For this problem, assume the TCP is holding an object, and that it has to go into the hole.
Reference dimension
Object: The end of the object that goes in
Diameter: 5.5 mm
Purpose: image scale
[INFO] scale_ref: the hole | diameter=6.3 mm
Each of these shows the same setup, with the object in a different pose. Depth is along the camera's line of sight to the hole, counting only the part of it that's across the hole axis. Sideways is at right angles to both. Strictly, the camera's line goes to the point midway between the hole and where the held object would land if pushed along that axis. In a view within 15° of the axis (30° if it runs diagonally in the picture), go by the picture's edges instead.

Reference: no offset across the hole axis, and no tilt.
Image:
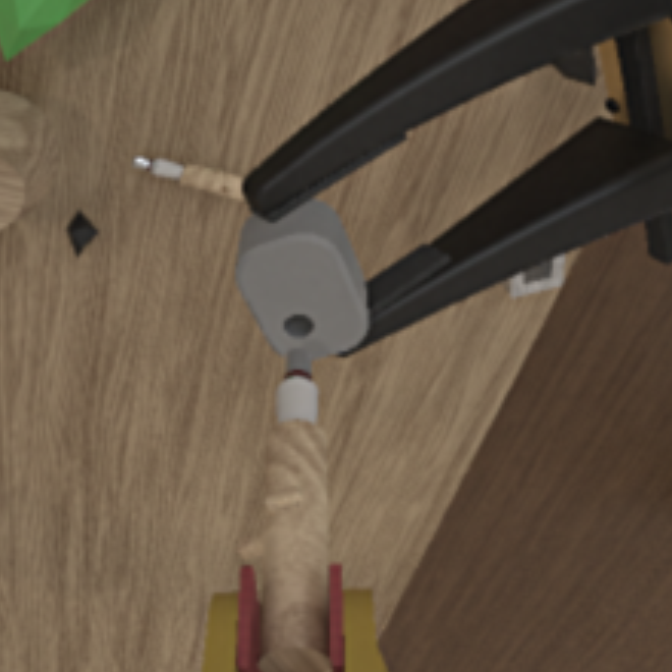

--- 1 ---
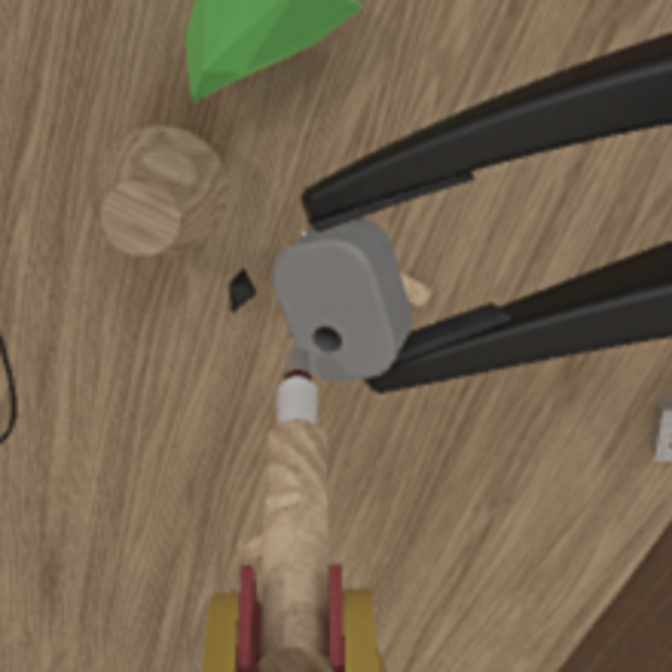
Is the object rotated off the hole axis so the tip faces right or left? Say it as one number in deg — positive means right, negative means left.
-22
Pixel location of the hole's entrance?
(326, 340)

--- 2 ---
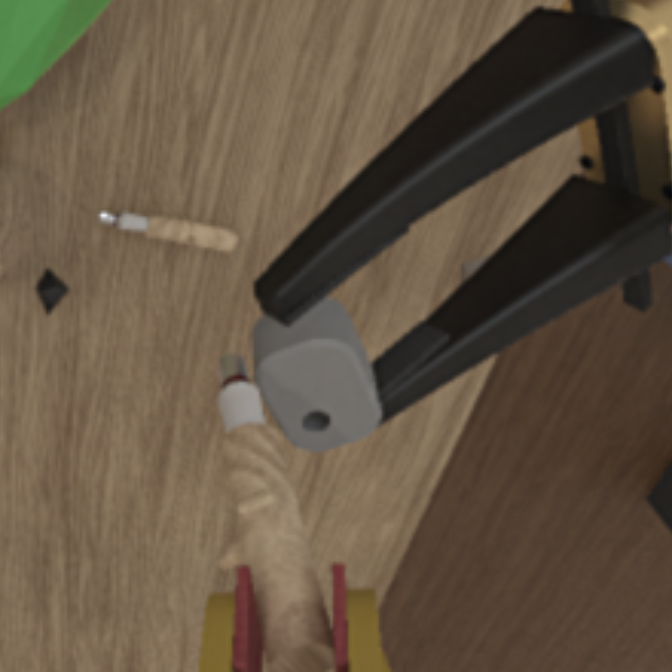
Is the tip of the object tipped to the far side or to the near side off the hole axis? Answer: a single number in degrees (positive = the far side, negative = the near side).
0
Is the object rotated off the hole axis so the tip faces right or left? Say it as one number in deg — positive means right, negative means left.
-7
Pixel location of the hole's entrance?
(316, 422)

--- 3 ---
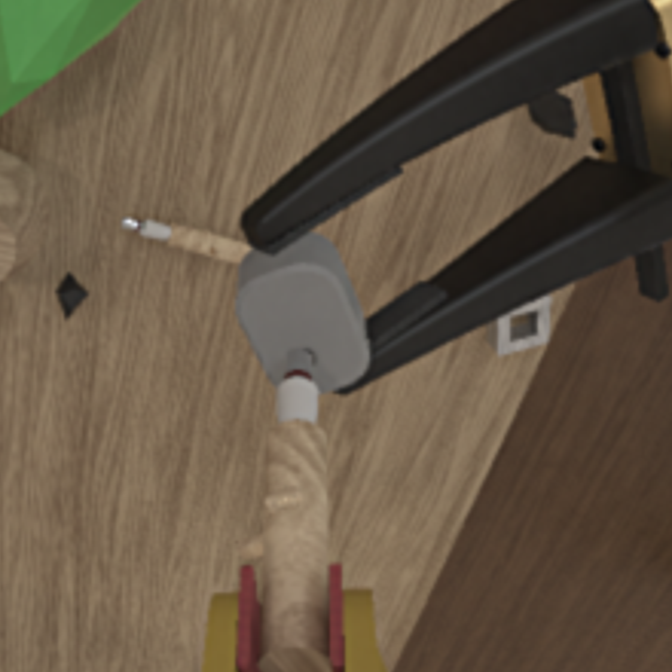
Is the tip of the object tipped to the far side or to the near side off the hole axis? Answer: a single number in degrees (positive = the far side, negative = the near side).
-6
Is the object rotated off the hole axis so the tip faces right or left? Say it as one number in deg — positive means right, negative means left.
2
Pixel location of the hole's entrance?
(299, 361)

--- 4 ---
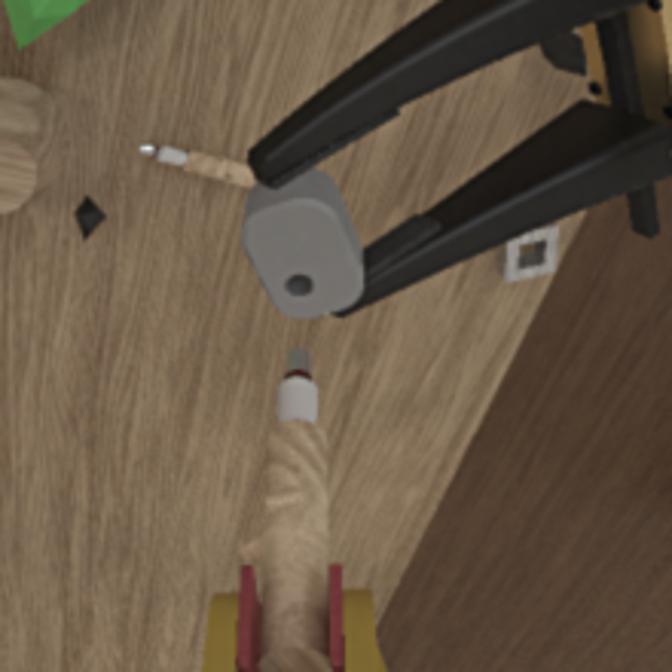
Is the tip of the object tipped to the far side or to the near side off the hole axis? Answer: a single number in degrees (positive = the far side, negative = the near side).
0
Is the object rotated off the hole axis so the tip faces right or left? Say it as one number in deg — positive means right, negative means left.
0
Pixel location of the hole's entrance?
(299, 286)

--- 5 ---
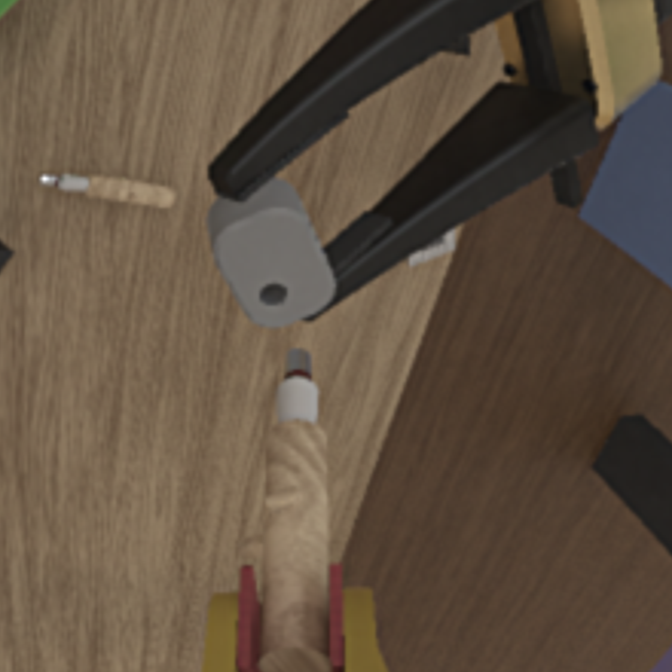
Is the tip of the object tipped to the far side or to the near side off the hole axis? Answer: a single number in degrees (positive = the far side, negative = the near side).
2
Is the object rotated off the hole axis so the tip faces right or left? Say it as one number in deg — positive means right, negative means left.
11
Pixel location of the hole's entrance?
(273, 295)
